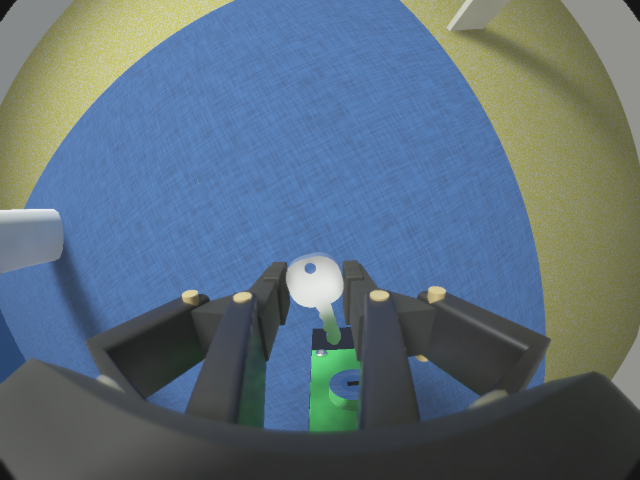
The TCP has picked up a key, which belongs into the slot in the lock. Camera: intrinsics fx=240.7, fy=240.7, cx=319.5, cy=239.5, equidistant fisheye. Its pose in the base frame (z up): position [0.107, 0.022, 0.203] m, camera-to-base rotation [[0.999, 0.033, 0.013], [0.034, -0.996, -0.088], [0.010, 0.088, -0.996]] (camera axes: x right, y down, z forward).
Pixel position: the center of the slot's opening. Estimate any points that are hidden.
(355, 383)

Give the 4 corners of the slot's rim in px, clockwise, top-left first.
(347, 381), (362, 380), (363, 384), (347, 386)

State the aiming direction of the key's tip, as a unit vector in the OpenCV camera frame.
[0.27, 0.92, 0.28]

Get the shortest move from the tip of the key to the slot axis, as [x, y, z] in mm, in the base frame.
[8.4, 0.5, 2.6]

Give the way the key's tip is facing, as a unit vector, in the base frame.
[0.30, -0.93, -0.20]

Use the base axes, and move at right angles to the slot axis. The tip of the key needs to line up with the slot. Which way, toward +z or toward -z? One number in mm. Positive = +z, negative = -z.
+3

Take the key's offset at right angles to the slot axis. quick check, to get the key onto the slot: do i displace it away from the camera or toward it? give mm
toward the camera, 2 mm

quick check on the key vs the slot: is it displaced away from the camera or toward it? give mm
away from the camera, 2 mm

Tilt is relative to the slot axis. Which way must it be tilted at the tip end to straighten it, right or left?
left

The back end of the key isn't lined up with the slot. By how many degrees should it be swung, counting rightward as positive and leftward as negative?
+12°

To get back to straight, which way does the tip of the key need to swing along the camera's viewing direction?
Toward the camera

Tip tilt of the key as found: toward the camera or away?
As found, the tip is tilted 13° away from the camera.

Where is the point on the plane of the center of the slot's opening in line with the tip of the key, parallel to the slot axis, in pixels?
(335, 381)

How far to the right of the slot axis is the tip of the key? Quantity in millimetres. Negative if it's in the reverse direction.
-9

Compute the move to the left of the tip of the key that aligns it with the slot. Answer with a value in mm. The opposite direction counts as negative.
-9

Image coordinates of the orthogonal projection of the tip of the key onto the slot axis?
(356, 344)

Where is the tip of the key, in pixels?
(335, 342)

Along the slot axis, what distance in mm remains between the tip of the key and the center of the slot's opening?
21 mm

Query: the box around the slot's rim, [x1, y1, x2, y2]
[347, 380, 363, 386]
